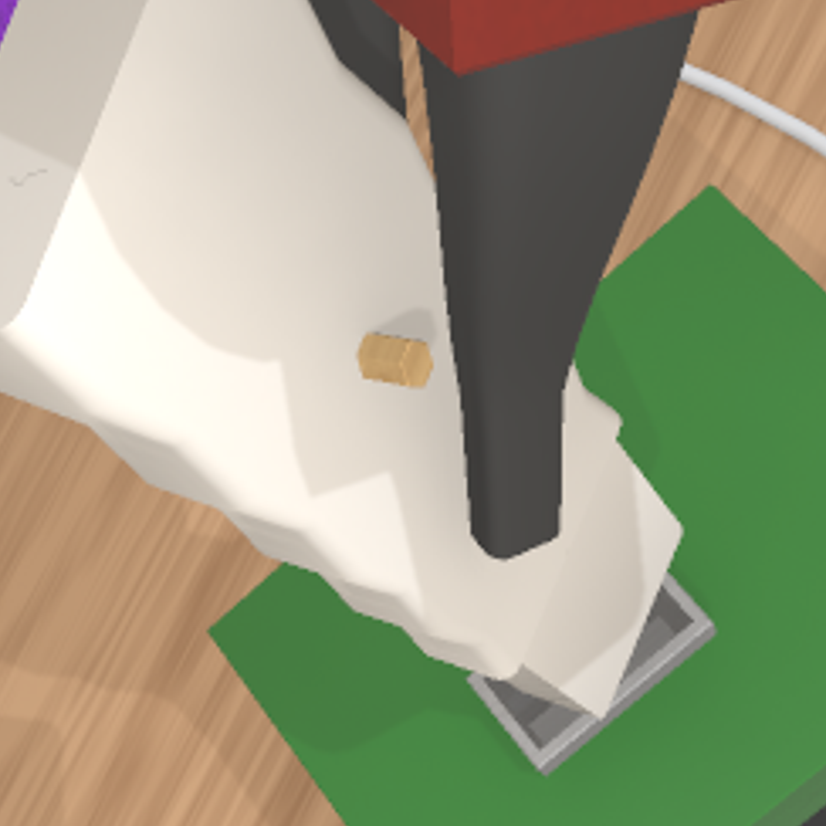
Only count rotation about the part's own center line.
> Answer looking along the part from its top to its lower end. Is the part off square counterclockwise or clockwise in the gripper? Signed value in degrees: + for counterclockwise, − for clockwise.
27
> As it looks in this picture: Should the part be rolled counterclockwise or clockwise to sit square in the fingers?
clockwise
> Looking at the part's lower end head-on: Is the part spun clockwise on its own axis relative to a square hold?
yes
